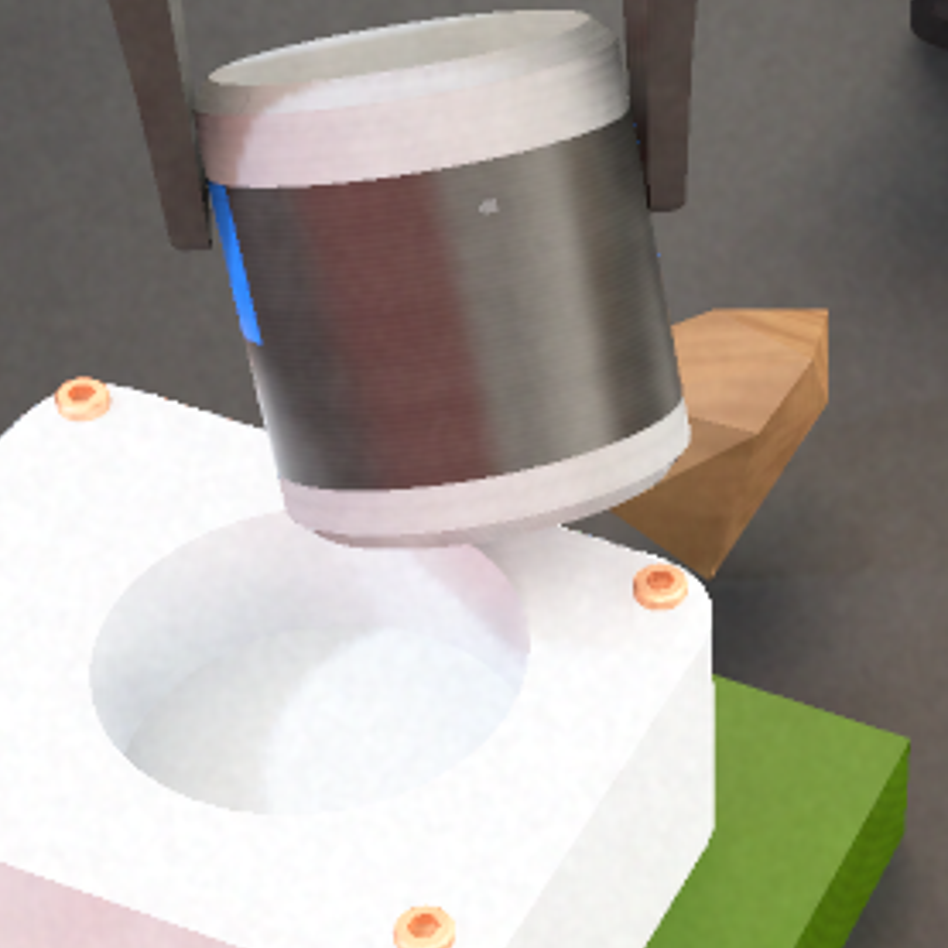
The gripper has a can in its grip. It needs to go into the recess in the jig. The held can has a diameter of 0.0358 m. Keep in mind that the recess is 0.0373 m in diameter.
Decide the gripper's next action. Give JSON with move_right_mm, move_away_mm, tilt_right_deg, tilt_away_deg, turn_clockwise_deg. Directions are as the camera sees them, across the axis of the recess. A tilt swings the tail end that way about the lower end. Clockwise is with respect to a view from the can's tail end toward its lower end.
{"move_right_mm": -17.1, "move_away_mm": -10.3, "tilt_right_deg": 6, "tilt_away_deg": -28, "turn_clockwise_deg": 0}
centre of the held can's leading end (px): x=494, y=489
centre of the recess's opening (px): x=312, y=653
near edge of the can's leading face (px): x=496, y=539
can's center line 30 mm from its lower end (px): x=424, y=156
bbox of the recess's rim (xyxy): [89, 506, 529, 815]
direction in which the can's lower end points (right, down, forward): [0.13, 0.93, 0.34]
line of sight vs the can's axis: 74.8°
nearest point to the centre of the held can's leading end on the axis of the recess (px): x=303, y=591
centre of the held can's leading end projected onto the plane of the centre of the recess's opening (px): x=499, y=551
